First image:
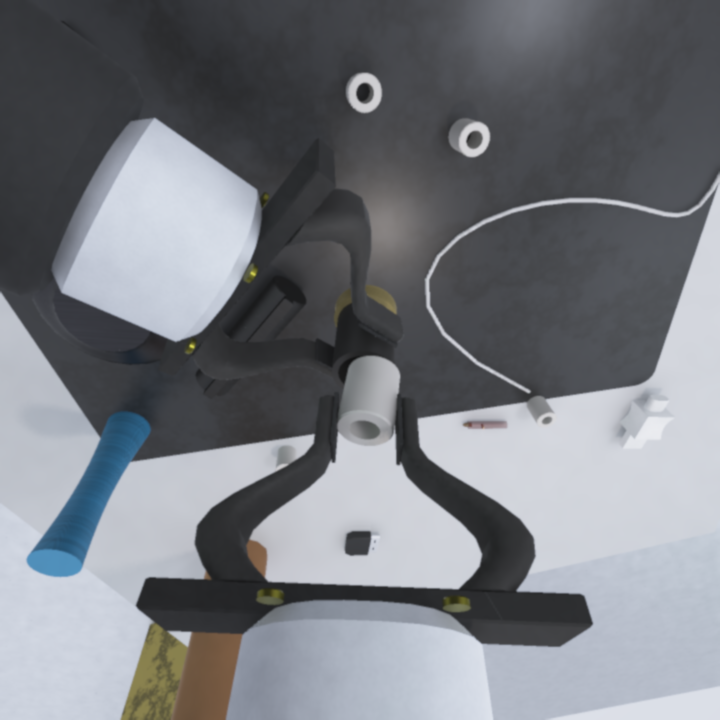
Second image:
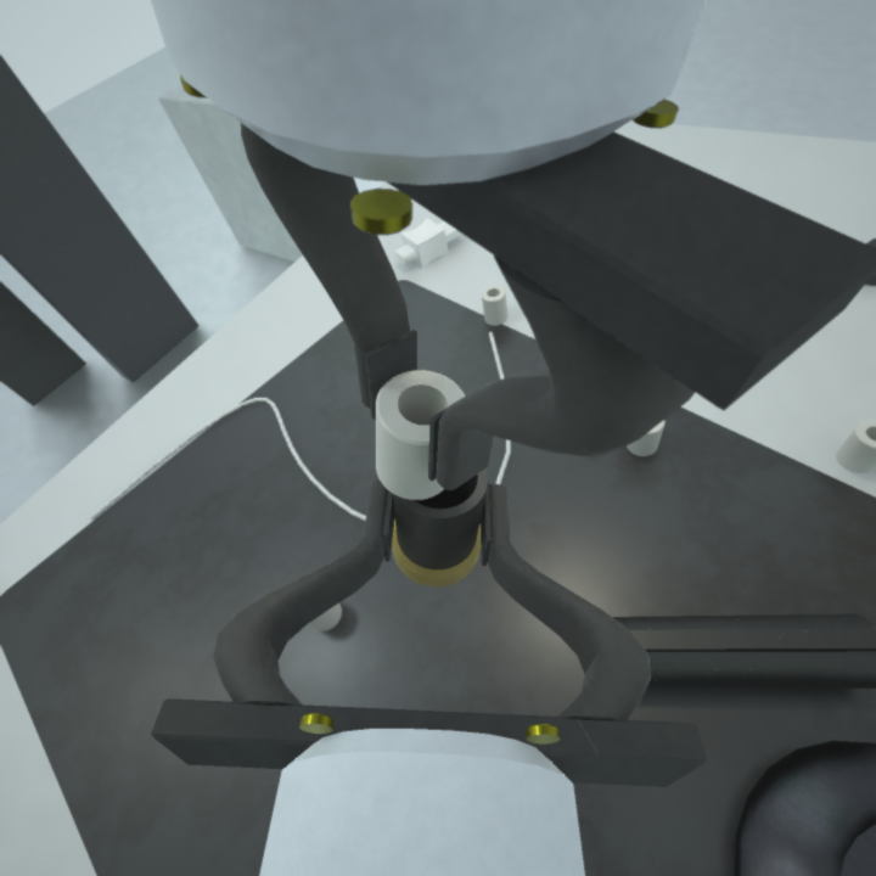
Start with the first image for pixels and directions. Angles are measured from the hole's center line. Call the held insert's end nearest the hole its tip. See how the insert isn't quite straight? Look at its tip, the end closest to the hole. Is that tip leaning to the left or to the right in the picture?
Right
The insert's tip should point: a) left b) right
a
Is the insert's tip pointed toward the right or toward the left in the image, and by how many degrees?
Toward the right, 6°
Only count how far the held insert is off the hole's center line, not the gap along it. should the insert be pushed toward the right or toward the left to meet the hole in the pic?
toward the left
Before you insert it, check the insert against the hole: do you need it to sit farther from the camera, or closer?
Farther
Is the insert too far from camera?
No
